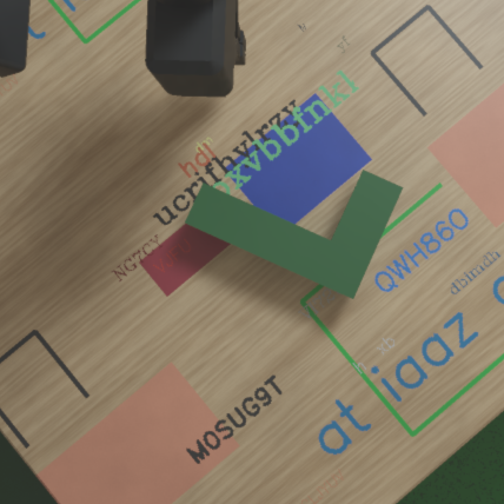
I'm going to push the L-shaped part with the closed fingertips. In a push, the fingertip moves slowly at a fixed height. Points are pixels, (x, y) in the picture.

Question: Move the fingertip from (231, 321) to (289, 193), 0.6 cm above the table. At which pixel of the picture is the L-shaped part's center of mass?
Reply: (304, 234)

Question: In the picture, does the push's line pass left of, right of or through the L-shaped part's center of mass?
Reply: Left of it

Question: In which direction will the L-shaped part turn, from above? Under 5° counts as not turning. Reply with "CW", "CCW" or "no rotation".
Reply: CW
